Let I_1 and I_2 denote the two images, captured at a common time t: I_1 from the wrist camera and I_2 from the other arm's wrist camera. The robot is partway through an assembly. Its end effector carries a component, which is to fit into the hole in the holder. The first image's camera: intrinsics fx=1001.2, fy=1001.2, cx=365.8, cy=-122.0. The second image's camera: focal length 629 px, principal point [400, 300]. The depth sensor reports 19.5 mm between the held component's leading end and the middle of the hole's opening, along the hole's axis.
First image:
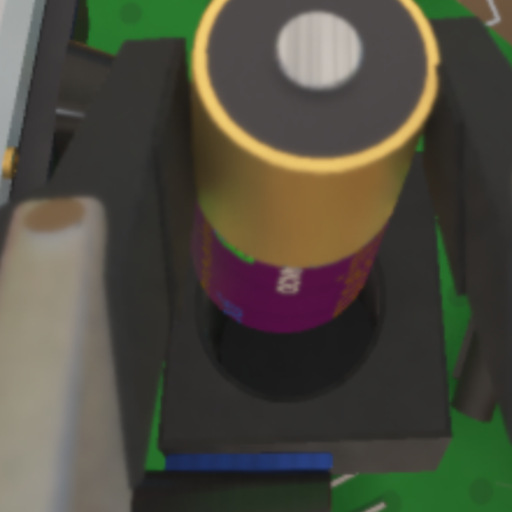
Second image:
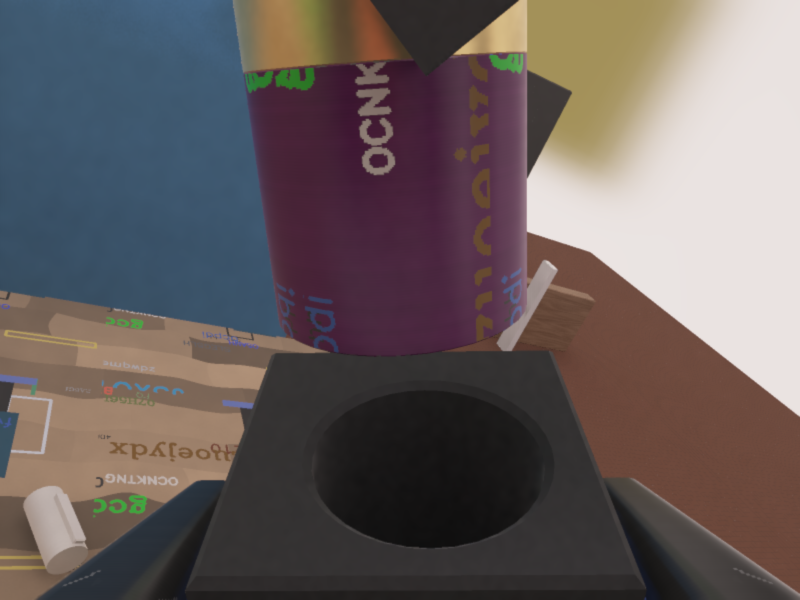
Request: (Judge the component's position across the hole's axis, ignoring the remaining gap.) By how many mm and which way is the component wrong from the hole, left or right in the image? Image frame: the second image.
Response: 3 mm left

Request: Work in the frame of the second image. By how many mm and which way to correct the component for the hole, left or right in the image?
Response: 3 mm right

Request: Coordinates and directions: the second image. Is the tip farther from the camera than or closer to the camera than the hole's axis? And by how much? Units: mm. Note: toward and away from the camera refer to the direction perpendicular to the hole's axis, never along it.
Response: 0 mm

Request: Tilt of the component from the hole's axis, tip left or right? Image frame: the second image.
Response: Right

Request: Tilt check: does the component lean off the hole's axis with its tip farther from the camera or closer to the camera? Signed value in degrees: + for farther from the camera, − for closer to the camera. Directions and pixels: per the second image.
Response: -7

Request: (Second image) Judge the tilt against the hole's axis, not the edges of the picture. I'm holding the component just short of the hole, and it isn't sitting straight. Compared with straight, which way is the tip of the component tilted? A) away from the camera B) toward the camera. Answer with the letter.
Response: B

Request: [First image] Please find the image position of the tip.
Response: [283, 237]

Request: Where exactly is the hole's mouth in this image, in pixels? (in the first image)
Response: [290, 296]

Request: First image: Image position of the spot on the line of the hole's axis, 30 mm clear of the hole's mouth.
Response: [281, 231]

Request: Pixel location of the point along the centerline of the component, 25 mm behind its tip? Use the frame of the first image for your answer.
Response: [298, 159]

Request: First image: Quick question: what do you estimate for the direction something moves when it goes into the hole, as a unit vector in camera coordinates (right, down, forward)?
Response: [-0.02, 0.61, 0.79]

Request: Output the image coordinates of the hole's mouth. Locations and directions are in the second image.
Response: [427, 449]

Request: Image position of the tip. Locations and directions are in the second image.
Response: [402, 306]

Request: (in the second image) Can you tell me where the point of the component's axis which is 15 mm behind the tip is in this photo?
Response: [392, 164]

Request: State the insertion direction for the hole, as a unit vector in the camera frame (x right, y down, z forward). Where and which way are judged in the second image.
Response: [0.02, 0.89, 0.45]

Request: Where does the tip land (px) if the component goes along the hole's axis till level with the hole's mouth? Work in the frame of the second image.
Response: [405, 451]

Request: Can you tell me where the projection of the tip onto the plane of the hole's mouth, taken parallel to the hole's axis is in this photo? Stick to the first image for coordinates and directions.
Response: [289, 278]

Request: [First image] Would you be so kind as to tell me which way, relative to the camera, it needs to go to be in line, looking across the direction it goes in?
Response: Toward the camera
